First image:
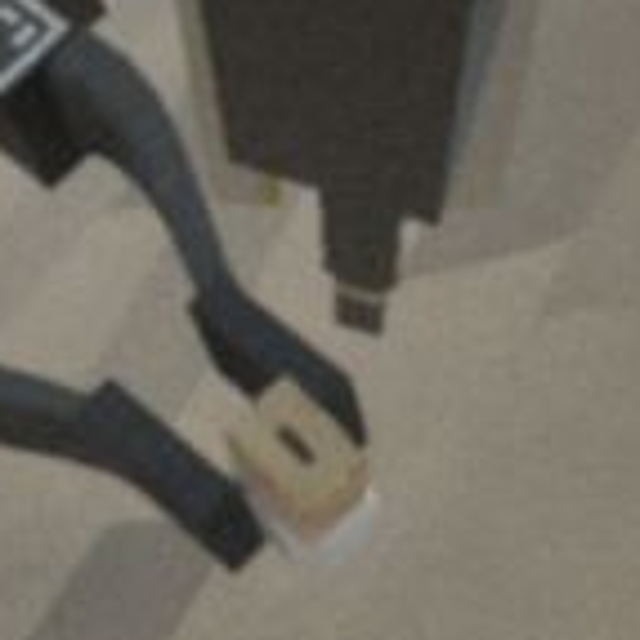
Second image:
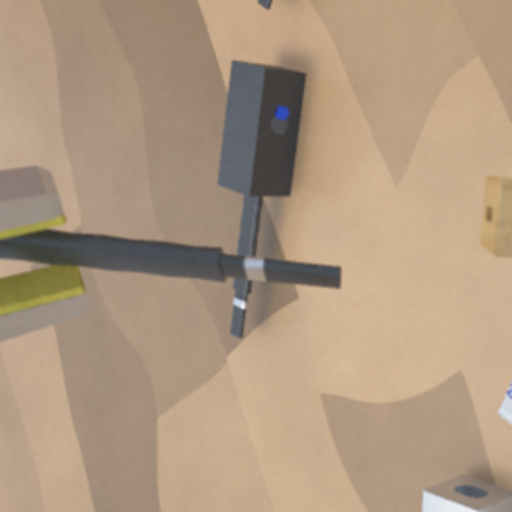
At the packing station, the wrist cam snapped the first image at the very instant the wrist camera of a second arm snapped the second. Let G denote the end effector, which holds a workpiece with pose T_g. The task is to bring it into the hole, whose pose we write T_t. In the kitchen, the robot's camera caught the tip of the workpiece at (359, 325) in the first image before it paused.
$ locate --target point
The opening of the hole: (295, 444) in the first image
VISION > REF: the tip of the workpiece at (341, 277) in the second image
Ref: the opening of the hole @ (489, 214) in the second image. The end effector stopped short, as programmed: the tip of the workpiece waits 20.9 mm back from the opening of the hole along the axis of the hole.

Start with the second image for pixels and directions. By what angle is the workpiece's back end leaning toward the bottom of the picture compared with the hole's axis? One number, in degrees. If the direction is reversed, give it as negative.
-3
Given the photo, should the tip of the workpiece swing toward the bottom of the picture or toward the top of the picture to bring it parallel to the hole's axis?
Up
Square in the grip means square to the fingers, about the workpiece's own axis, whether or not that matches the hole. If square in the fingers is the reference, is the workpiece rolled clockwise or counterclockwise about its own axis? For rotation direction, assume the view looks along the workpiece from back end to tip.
Clockwise
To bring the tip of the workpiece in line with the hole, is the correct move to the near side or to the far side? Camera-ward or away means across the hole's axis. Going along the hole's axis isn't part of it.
Near side
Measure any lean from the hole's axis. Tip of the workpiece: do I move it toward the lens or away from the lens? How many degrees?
Away from the lens, 3°
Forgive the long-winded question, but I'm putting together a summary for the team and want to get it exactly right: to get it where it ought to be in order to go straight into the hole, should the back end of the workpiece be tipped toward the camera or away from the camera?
Toward
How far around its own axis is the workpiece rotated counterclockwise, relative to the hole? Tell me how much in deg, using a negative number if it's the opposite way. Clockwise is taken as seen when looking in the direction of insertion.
30
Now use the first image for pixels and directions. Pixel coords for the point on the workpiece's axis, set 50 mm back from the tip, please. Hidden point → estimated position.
(363, 110)
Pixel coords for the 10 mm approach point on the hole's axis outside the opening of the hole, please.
(291, 418)
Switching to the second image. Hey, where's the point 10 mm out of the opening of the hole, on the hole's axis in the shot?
(422, 208)
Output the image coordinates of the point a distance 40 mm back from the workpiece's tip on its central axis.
(46, 246)
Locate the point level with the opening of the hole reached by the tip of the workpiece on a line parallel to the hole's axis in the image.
(482, 286)
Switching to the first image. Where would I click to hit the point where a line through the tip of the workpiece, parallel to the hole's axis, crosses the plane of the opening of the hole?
(359, 391)
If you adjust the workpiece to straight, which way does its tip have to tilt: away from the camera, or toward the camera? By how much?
Toward the camera, 4 degrees
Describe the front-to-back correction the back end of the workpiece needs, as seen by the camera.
Leaning away from the camera
